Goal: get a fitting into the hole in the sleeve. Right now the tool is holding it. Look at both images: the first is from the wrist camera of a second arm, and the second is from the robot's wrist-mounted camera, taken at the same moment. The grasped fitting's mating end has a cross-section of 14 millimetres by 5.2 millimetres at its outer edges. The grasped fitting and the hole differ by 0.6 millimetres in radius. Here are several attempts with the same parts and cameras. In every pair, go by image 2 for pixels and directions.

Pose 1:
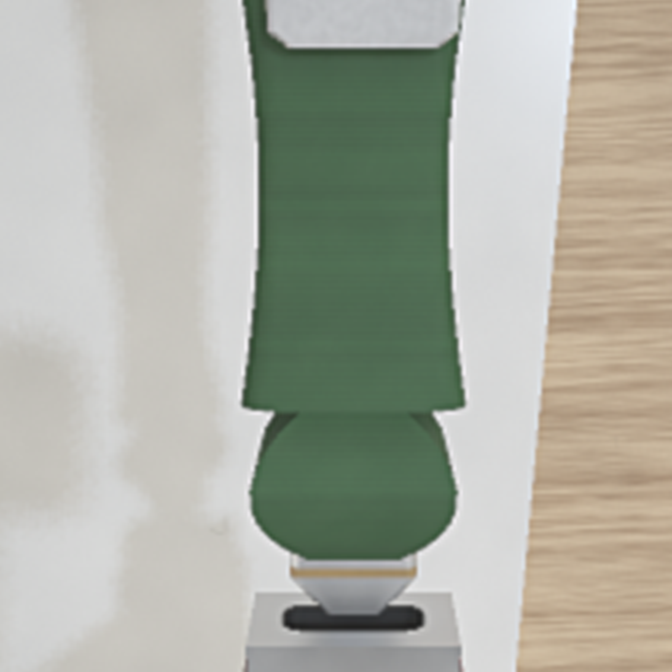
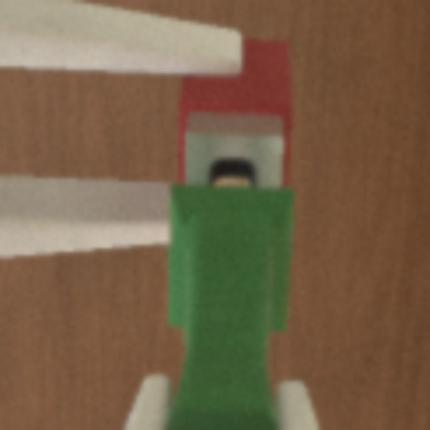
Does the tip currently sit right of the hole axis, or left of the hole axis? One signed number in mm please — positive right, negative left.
0
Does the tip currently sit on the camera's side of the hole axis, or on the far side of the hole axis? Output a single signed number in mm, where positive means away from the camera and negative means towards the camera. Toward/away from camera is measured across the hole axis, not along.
0
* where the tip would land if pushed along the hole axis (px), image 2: (231,206)

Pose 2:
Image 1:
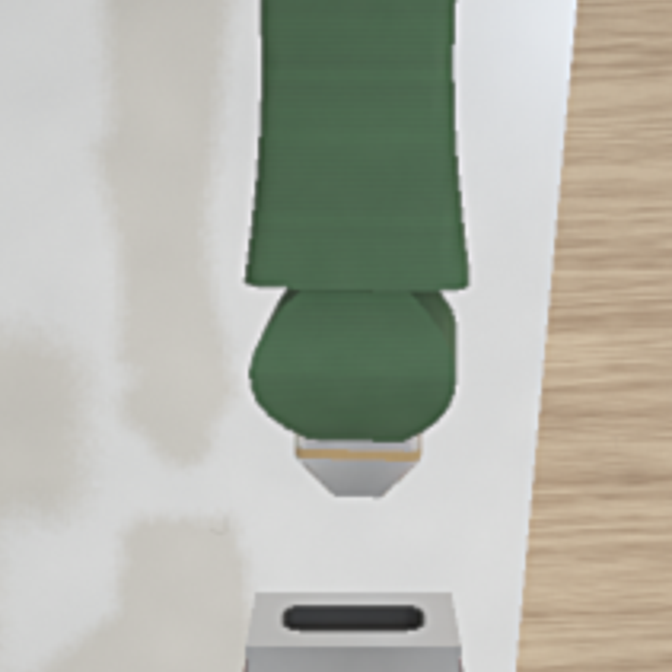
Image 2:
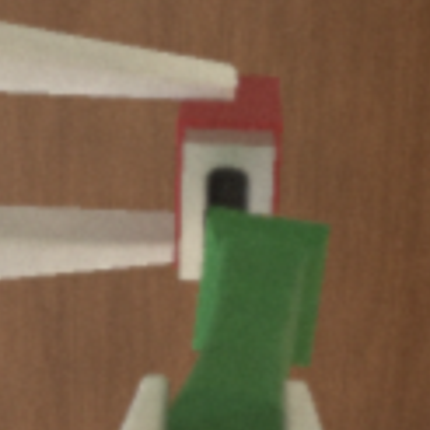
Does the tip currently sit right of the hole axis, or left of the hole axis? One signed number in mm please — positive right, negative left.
7
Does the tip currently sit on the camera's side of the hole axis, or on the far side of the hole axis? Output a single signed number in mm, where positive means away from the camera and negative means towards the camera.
1
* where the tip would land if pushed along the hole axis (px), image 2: (267,219)

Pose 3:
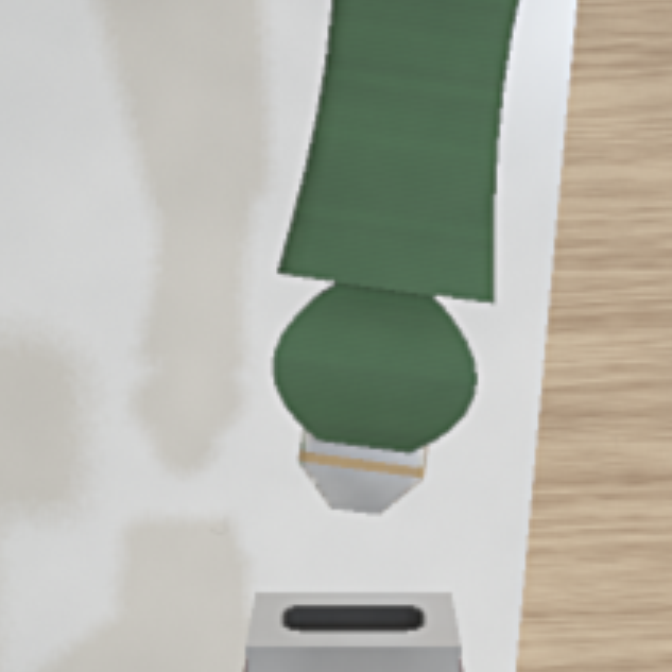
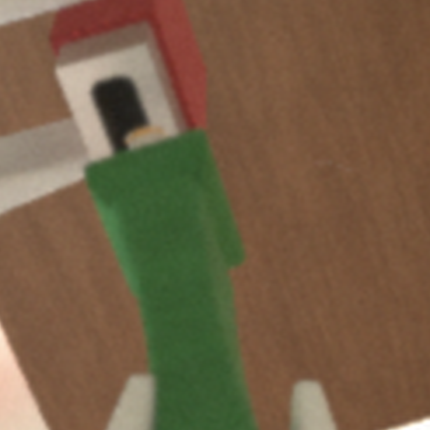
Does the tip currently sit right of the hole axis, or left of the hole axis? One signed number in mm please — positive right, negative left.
5
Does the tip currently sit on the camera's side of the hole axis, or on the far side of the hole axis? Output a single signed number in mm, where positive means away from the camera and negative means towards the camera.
-2
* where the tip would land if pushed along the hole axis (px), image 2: (156,115)
